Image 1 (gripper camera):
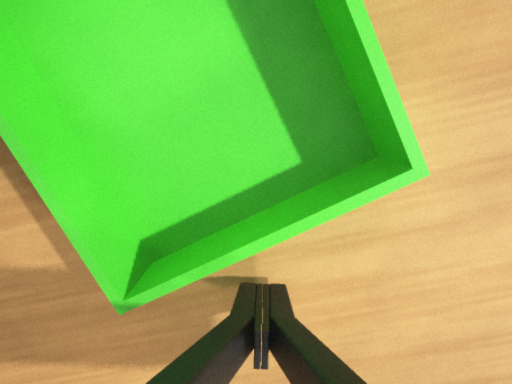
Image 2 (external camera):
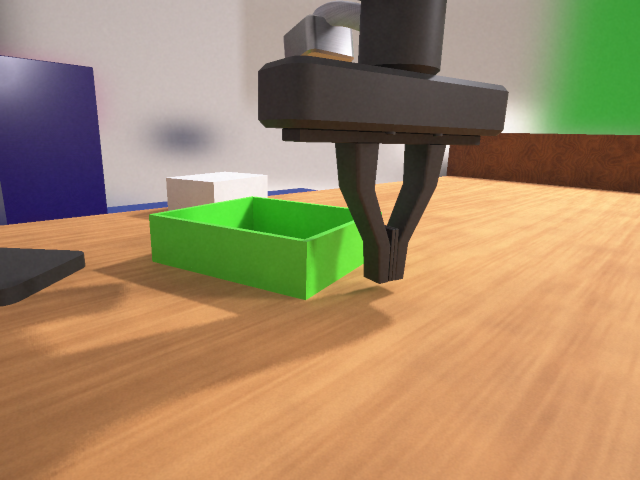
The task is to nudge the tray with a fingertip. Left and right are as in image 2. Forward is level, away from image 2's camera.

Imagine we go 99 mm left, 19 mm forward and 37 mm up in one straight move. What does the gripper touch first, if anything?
The tray
